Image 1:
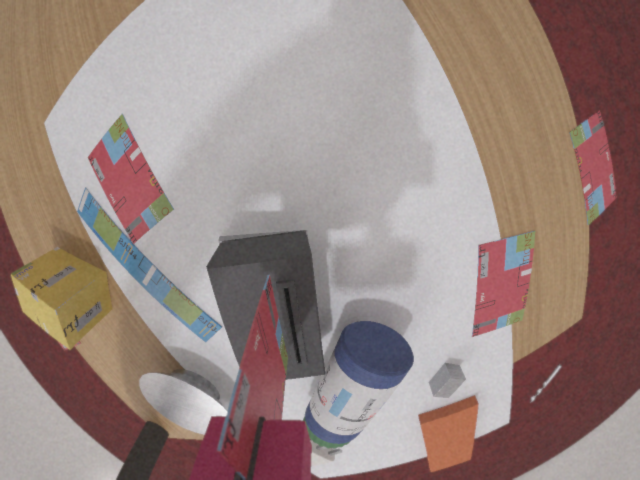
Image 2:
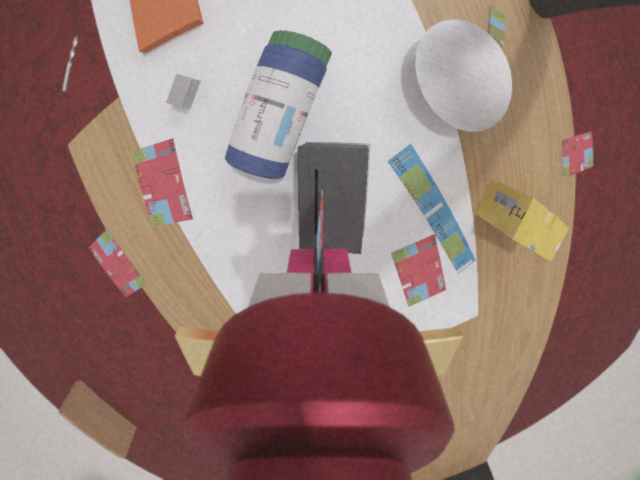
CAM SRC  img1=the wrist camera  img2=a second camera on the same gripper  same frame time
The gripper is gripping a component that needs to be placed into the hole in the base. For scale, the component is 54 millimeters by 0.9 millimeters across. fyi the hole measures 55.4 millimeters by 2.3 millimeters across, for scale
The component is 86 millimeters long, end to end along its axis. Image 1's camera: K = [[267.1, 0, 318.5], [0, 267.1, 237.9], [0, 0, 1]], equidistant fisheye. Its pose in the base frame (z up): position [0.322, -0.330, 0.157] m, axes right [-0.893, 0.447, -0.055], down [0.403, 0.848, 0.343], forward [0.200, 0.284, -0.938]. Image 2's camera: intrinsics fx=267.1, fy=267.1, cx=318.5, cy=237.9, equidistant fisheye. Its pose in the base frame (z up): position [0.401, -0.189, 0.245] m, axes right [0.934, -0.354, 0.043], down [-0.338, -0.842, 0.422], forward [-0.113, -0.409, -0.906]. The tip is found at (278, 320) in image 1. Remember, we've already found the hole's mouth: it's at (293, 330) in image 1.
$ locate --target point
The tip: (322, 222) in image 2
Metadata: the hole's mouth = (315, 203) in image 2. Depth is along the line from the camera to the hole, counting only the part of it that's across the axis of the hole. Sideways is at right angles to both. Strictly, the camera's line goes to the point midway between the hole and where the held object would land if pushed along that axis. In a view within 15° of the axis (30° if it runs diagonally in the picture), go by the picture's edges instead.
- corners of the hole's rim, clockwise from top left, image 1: (283, 289), (288, 288), (301, 363), (297, 363)
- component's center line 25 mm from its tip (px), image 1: (272, 354)
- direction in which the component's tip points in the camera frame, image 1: [-0.02, -0.34, 0.94]
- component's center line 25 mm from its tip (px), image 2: (321, 235)
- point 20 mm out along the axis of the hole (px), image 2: (311, 211)
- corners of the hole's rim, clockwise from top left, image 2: (314, 170), (317, 170), (317, 235), (314, 235)
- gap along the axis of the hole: 7 mm
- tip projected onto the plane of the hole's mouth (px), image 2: (323, 219)
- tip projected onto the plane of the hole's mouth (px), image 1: (278, 312)
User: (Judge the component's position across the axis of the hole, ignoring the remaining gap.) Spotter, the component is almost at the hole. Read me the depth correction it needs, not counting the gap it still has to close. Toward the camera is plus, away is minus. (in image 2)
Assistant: +10 mm
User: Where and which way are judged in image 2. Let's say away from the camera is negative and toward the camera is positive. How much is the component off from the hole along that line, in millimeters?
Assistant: -10 mm
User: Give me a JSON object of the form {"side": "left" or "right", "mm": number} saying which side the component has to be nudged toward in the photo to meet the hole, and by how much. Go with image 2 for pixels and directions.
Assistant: {"side": "left", "mm": 11}
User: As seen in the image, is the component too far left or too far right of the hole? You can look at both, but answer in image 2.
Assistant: Too far right
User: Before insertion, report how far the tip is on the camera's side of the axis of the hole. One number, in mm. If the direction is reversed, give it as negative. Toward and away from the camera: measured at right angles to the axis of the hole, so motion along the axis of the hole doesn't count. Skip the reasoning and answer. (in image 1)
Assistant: 12
